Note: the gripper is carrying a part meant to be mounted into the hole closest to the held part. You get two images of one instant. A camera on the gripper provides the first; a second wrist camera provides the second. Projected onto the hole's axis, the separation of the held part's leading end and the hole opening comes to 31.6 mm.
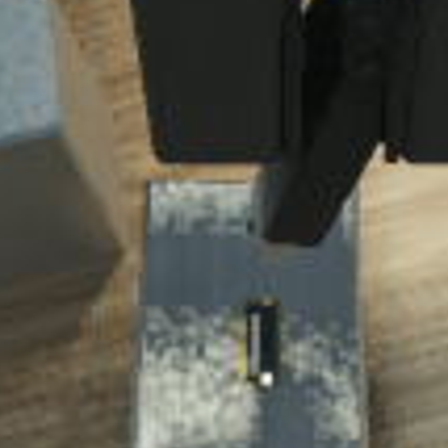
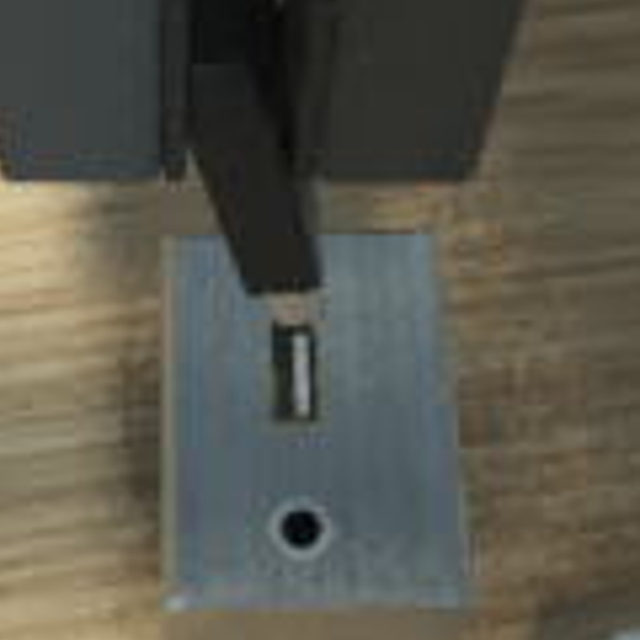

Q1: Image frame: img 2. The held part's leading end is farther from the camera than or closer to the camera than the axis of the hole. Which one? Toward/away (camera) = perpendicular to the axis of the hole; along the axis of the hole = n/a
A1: Closer
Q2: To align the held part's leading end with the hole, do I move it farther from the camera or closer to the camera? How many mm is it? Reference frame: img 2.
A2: Farther, 3.4 mm
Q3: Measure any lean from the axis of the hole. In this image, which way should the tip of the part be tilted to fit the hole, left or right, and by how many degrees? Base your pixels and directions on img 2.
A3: Left, 10 degrees
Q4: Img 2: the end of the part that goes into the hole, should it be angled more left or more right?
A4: left
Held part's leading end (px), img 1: (270,220)
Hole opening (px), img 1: (261,342)
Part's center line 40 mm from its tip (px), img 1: (351,54)
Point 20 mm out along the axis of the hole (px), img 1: (266,283)
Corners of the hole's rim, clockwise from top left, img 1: (245,302), (277,303), (277,382), (244,382)
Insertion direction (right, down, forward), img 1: [-0.05, 0.53, 0.85]
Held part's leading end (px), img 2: (300,270)
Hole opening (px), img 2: (294,372)
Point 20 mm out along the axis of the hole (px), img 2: (297,293)
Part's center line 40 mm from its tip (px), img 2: (225,38)
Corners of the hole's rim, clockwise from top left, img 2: (271,324), (312,323), (317,421), (275,422)
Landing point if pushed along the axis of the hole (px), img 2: (294,399)
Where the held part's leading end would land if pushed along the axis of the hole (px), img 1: (262,320)
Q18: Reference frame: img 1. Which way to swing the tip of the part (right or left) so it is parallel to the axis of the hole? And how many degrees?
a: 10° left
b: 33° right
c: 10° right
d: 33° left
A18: c
